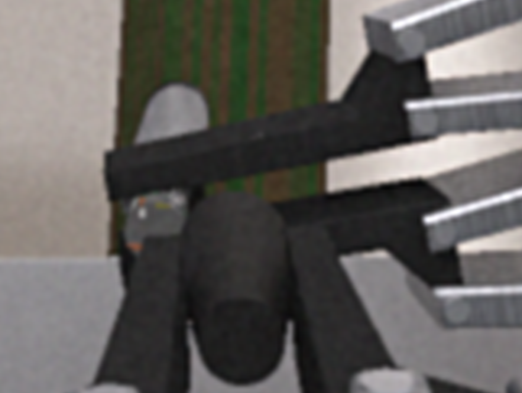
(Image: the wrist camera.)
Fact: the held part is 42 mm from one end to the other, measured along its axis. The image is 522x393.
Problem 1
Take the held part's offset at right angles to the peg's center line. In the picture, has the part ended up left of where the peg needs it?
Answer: No

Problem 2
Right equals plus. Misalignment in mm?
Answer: 14 mm

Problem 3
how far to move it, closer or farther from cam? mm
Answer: farther, 1 mm
